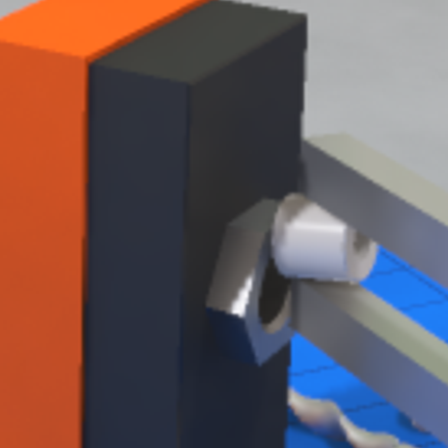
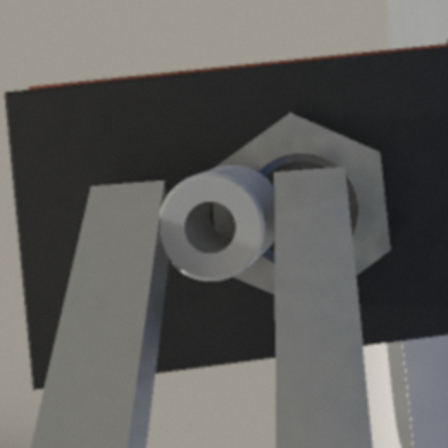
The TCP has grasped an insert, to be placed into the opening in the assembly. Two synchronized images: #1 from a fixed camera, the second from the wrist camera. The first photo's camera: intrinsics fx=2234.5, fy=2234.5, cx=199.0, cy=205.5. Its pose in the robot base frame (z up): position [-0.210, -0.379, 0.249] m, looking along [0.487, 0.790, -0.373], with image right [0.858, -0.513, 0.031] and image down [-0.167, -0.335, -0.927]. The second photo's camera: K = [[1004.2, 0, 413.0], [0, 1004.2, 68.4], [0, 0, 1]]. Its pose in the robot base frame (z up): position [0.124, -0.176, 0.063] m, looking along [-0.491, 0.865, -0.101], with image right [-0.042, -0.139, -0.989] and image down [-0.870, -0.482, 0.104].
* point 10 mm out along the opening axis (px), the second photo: [299, 217]
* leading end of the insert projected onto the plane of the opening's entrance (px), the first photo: [284, 233]
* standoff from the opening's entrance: 1.3 mm
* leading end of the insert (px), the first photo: [290, 235]

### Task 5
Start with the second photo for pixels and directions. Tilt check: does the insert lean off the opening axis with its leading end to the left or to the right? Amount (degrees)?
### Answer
8° right
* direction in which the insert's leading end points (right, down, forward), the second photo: [0.04, 0.02, 1.00]
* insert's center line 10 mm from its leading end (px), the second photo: [219, 222]
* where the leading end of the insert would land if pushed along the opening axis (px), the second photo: [233, 213]
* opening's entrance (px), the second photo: [300, 211]
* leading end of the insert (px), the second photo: [233, 214]

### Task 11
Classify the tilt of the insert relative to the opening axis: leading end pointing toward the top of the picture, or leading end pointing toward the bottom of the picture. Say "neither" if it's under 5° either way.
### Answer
neither

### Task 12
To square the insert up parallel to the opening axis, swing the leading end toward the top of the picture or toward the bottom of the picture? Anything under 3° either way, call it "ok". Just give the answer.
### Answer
ok
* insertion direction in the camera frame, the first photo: [-0.88, -0.20, 0.42]
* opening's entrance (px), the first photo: [280, 286]
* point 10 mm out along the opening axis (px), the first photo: [325, 297]

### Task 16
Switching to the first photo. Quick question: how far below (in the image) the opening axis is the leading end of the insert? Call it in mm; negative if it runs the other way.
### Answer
-10.5

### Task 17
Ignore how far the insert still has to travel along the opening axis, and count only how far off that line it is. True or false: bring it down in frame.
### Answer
True

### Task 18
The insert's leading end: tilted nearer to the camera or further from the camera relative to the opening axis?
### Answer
further

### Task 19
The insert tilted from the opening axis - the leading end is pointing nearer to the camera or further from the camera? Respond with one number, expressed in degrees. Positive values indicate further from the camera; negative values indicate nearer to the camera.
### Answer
4
